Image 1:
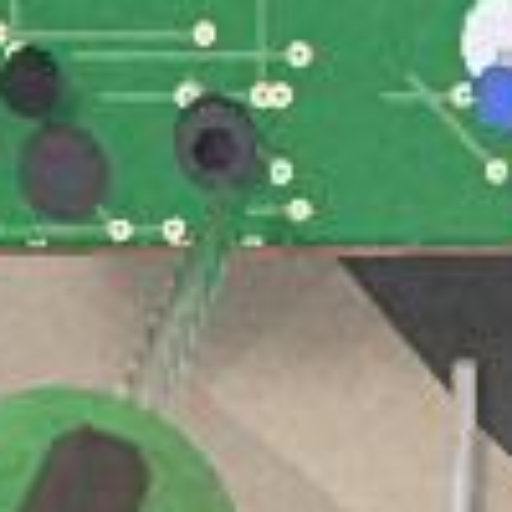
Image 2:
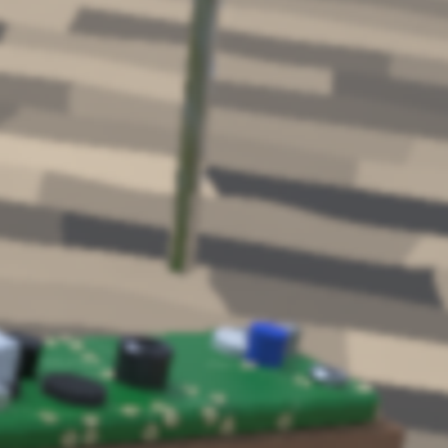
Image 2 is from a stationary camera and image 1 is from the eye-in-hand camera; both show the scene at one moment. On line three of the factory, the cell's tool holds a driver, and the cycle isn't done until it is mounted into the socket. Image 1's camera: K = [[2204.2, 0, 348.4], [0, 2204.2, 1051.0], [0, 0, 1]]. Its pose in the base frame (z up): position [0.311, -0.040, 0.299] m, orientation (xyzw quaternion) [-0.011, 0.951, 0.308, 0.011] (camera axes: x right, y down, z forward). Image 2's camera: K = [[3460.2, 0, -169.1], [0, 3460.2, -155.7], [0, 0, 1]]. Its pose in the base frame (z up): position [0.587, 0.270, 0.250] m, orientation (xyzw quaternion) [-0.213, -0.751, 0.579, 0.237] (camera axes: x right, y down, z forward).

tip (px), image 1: x=230, y=204
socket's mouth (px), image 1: x=215, y=150
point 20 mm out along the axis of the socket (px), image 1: x=220, y=220
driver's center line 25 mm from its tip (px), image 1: x=186, y=303
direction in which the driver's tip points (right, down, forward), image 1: [0.08, -0.58, 0.81]
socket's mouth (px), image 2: x=147, y=342
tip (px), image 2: x=180, y=270
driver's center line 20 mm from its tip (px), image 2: x=196, y=101
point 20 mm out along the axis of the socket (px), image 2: x=182, y=172
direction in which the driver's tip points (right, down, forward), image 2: [-0.07, 0.97, 0.24]
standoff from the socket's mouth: 9.1 mm
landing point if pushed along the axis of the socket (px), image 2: x=163, y=347
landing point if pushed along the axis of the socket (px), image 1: x=227, y=173

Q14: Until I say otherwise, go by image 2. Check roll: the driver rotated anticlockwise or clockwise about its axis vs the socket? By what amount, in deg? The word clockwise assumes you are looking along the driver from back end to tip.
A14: Hard to tell from this view: probably between 24 deg clockwise and 7 deg anticlockwise. A closer look or another angle would help.

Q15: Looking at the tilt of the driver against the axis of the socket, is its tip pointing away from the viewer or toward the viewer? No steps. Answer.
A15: away

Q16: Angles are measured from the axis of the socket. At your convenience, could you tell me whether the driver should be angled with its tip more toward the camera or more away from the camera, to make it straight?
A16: Toward

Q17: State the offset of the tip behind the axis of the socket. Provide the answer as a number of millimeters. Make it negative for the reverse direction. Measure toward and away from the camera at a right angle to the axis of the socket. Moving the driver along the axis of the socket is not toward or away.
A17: -0.6

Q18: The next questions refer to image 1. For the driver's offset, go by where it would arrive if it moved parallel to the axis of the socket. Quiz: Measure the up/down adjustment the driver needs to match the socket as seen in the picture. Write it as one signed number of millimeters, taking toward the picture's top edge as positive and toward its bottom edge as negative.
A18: +1.8 mm

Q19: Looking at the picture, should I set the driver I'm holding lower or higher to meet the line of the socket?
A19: higher
